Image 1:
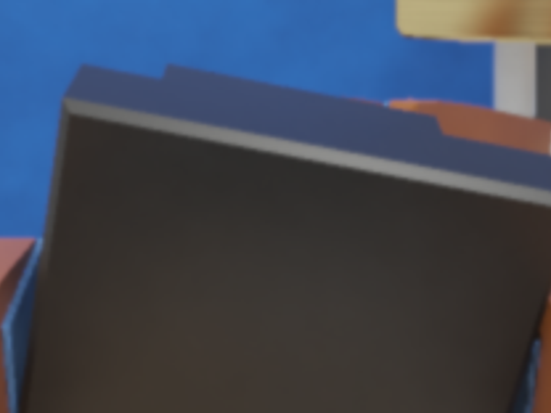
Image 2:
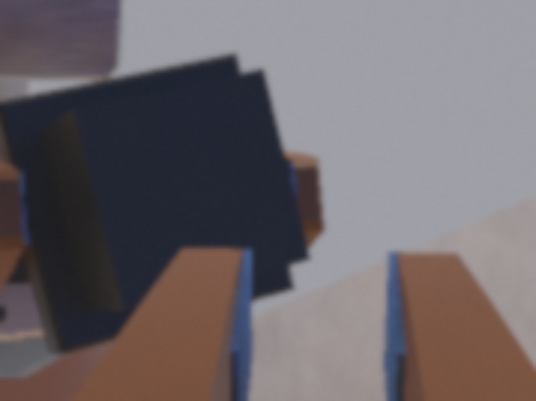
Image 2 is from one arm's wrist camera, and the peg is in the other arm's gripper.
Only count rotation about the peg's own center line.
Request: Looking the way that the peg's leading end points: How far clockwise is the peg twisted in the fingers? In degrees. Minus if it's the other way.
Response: +11
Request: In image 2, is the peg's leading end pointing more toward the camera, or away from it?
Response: Toward
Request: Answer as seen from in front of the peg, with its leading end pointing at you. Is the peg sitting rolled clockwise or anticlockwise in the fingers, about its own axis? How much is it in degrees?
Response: 11° anticlockwise
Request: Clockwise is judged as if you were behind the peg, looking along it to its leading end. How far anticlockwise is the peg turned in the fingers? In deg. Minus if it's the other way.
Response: -11
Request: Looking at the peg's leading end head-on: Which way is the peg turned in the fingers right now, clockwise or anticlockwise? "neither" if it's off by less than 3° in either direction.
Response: Anticlockwise
